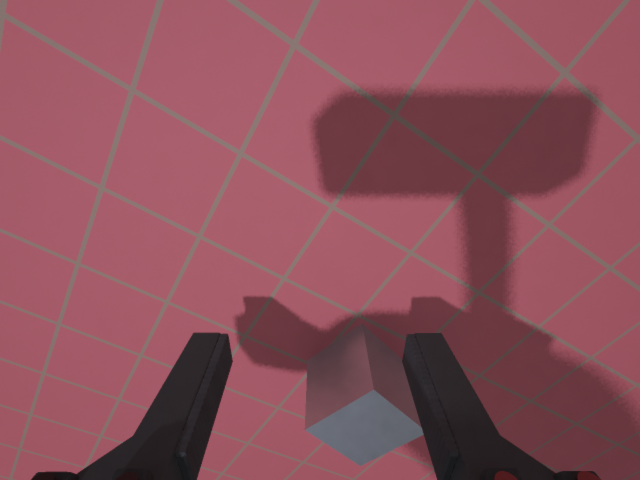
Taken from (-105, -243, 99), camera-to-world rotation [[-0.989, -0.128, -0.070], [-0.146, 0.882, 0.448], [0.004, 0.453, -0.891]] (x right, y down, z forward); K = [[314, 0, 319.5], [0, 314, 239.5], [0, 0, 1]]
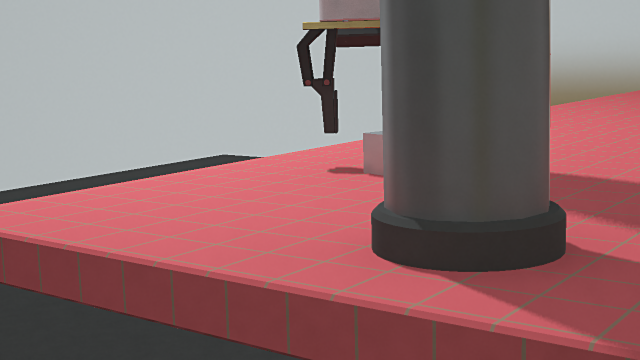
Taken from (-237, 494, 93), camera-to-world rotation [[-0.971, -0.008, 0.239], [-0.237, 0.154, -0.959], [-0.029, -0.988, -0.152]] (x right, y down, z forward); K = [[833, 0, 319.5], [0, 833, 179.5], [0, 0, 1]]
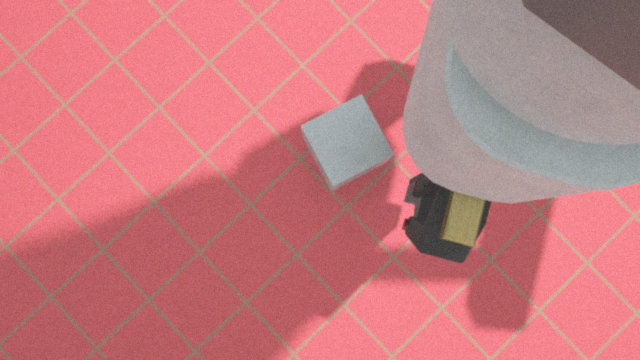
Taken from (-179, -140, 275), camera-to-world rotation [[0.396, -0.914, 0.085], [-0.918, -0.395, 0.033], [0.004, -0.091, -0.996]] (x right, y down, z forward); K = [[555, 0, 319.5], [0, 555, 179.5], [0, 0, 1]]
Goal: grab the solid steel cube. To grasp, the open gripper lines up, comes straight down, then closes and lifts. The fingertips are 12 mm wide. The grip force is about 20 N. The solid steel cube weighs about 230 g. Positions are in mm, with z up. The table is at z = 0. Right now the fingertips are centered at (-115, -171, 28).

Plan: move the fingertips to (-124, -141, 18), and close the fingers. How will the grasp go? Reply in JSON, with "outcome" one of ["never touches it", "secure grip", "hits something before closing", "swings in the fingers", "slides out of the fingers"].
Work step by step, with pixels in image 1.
Open fingertips: (260, 386) and (399, 386)
Their height above the table: 18 mm
Way in: a finger hits the solid steel cube at (409, 416).
Answer: {"outcome": "hits something before closing"}

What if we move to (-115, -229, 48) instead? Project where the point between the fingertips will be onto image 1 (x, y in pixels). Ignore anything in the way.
(366, 187)

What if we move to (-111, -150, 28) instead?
(298, 392)

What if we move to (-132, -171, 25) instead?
(371, 346)

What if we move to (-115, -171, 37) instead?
(317, 370)

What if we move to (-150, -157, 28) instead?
(415, 388)
